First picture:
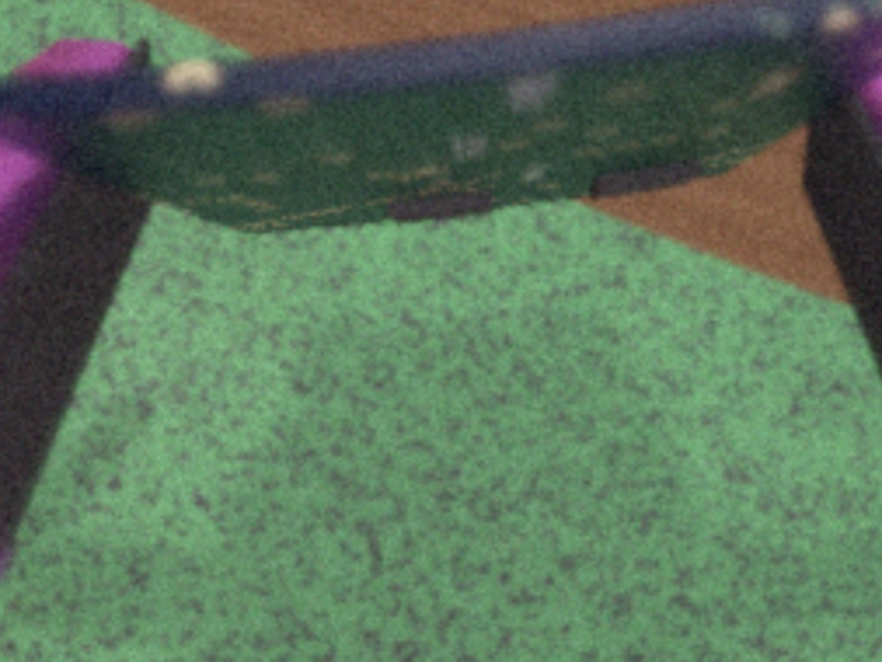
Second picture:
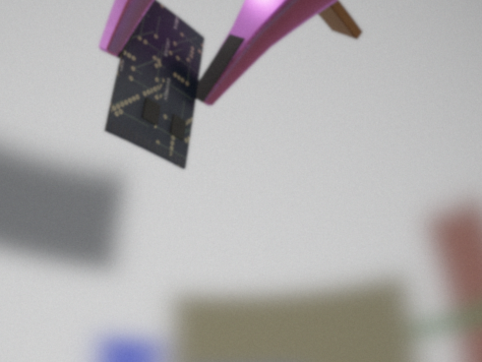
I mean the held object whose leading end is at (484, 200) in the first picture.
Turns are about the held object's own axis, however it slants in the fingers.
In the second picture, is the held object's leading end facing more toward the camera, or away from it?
toward

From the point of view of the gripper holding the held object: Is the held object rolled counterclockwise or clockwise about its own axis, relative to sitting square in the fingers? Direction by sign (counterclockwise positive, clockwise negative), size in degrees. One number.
+8

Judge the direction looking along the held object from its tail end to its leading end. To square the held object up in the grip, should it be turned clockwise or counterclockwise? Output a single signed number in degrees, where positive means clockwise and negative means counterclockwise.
+8

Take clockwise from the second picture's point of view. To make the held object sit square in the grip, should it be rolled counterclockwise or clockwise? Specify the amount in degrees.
counterclockwise, 8 degrees
